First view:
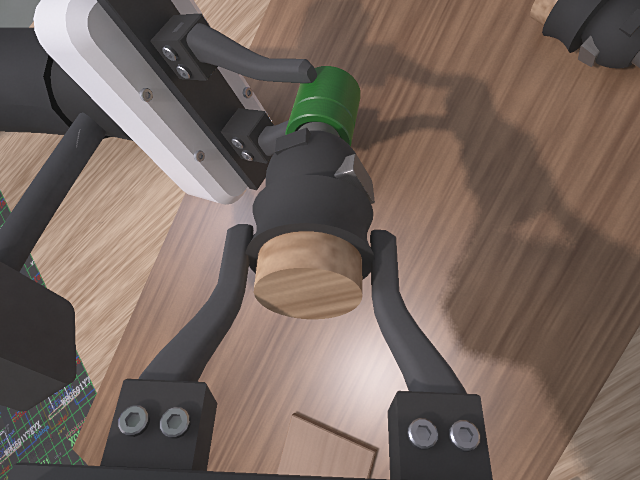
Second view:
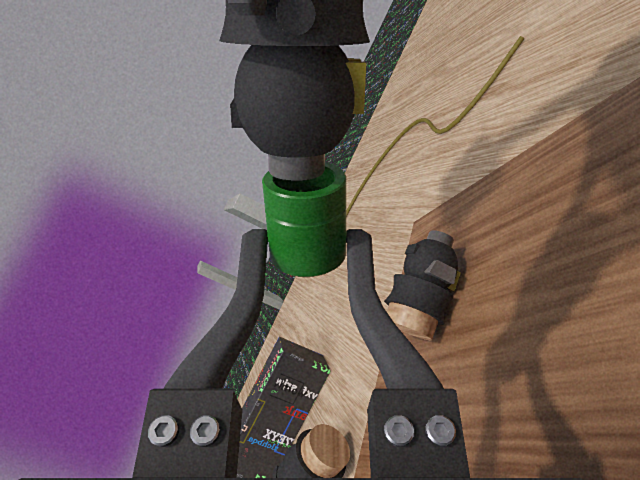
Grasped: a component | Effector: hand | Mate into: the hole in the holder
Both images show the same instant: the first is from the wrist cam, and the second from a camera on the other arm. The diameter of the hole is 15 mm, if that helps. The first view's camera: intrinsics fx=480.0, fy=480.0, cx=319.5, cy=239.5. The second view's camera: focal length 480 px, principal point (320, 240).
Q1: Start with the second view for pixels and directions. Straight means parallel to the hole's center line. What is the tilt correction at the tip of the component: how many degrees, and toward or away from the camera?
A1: 7.7° away from the camera

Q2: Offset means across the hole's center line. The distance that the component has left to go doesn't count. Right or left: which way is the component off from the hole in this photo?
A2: It's off to the left.

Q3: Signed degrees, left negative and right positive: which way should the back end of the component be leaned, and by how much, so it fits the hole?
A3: -2.4°

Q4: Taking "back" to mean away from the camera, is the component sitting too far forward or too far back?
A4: too far back

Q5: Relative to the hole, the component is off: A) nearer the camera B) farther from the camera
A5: B

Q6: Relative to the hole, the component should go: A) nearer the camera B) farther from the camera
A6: A
